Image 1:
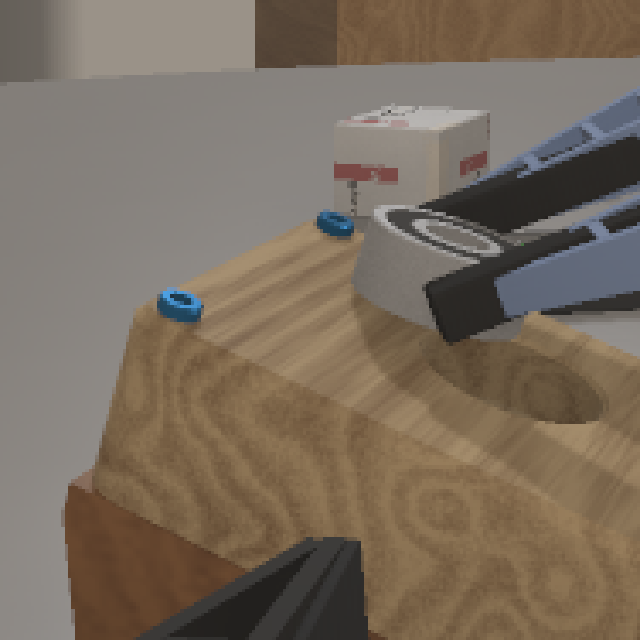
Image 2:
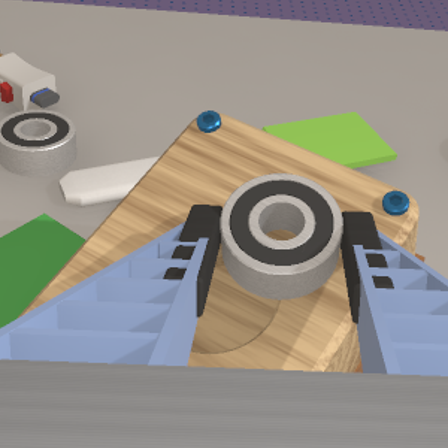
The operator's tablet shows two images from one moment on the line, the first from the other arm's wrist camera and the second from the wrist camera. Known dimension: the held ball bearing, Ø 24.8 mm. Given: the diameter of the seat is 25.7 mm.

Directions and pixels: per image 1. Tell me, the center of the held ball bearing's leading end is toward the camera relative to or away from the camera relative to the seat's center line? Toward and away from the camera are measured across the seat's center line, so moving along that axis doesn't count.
Away
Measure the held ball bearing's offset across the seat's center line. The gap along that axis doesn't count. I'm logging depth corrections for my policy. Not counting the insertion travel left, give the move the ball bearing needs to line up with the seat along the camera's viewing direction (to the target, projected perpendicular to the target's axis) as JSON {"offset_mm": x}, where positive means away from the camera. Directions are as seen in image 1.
{"offset_mm": -9.5}
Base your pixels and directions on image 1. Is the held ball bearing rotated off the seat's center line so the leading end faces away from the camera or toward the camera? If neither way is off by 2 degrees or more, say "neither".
Toward
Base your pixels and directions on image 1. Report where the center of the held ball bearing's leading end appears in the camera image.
(435, 305)
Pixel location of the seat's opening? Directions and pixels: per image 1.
(515, 373)
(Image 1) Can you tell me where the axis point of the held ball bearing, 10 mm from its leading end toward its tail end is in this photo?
(457, 237)
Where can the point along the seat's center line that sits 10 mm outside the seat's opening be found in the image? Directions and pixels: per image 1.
(539, 306)
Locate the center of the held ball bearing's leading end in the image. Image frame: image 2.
(280, 248)
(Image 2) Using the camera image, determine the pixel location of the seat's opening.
(216, 293)
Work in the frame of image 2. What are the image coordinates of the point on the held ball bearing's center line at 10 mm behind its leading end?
(281, 221)
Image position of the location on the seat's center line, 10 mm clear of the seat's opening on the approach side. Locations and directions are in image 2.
(208, 268)
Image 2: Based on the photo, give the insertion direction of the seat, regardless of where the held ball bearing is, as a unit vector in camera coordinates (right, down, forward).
[0.06, 0.59, 0.80]
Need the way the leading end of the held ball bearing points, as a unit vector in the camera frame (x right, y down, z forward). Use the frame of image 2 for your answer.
[-0.05, 0.59, 0.81]
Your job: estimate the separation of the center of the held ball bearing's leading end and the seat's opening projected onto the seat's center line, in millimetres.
1.7 mm
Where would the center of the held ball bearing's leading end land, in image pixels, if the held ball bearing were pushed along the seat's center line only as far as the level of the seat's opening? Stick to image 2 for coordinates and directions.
(281, 252)
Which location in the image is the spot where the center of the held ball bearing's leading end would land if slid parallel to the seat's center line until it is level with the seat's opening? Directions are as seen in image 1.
(431, 316)
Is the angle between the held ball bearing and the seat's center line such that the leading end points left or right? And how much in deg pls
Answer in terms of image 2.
Left, 6 degrees
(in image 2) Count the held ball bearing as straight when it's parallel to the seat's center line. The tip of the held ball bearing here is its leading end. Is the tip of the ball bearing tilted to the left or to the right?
The tip is tilted to the left.
